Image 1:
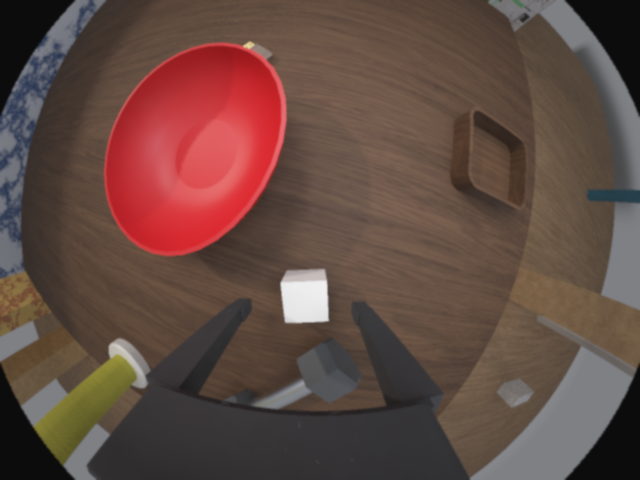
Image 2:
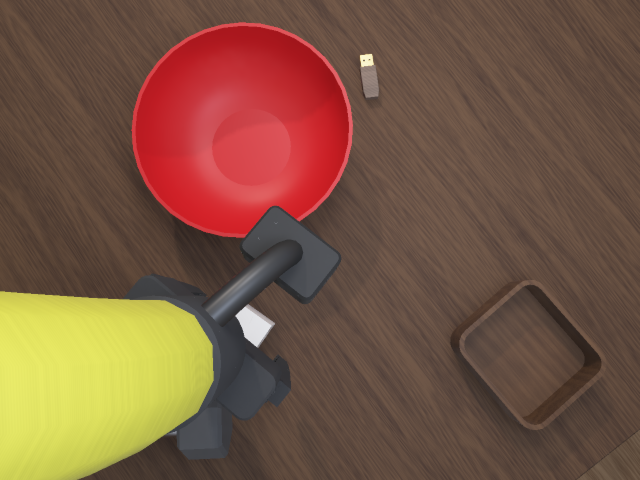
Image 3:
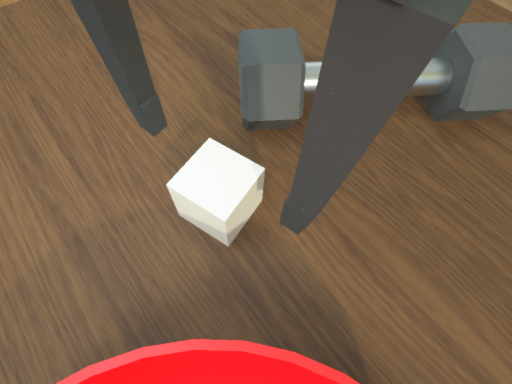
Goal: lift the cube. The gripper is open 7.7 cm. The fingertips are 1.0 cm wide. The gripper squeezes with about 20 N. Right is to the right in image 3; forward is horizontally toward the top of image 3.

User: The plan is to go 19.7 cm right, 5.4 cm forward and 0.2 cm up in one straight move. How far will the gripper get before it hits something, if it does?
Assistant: About 18.0 cm
